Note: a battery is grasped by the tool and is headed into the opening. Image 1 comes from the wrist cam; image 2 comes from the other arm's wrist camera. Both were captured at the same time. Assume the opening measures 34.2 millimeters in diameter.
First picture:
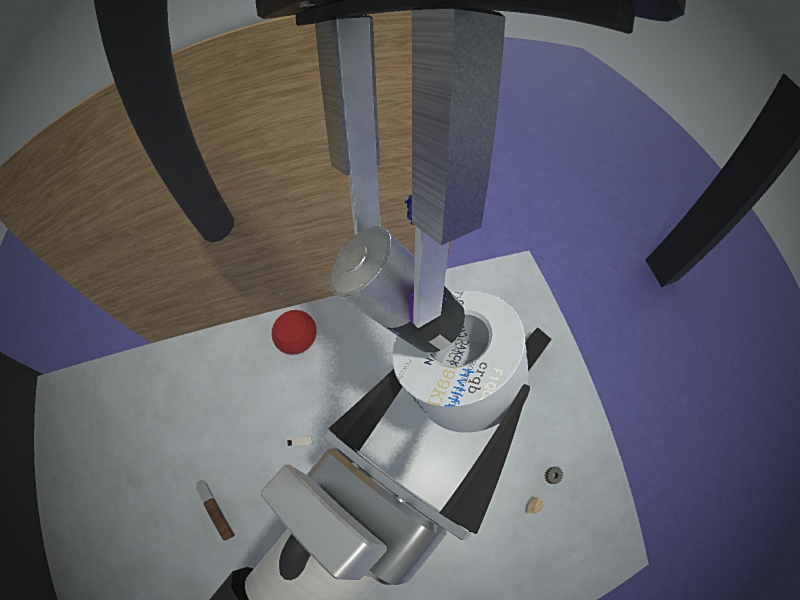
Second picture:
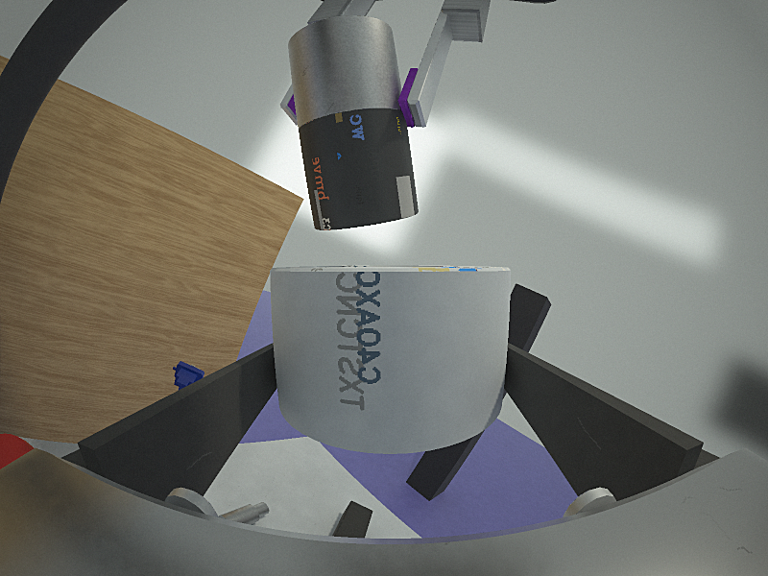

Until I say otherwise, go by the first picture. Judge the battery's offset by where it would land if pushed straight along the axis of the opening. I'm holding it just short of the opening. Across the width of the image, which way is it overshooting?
To the left.

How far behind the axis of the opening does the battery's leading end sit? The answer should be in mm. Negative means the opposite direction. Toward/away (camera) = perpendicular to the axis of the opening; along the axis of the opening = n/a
2.8

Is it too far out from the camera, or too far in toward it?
Too far out from the camera, 2.8 mm.

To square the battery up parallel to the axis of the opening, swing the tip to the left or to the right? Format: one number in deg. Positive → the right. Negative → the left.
-16

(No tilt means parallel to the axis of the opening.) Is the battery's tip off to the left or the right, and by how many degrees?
The right, 16°

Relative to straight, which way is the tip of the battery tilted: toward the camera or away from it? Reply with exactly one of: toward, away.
away
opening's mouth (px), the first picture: (457, 337)
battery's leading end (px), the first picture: (436, 323)
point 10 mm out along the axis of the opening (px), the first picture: (453, 326)
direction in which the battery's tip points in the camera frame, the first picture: [0.59, 0.45, 0.67]
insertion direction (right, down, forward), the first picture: [0.36, 0.63, 0.69]
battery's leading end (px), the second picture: (366, 219)
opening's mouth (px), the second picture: (388, 266)
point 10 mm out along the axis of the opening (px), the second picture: (388, 235)
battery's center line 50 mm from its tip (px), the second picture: (344, 68)
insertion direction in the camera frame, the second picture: [0.00, 1.00, 0.09]
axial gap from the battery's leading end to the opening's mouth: 14.7 mm
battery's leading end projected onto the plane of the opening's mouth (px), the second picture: (366, 266)
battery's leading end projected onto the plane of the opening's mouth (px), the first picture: (443, 338)
